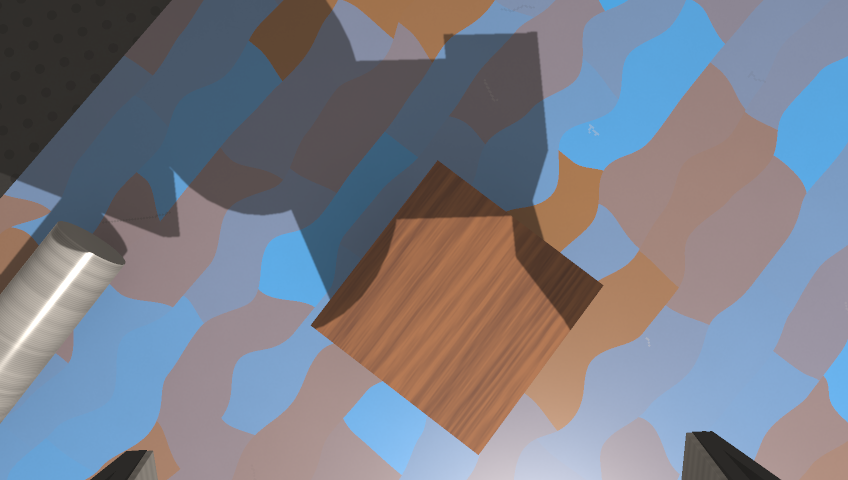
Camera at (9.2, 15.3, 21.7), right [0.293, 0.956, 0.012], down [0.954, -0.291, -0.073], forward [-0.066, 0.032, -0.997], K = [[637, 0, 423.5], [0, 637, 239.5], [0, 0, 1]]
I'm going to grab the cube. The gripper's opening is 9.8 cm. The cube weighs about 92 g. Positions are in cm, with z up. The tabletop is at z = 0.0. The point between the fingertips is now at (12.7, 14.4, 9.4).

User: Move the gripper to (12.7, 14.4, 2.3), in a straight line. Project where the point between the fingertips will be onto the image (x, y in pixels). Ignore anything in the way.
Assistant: (420, 407)

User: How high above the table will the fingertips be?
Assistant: 2.3 cm

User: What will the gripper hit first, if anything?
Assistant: Nothing
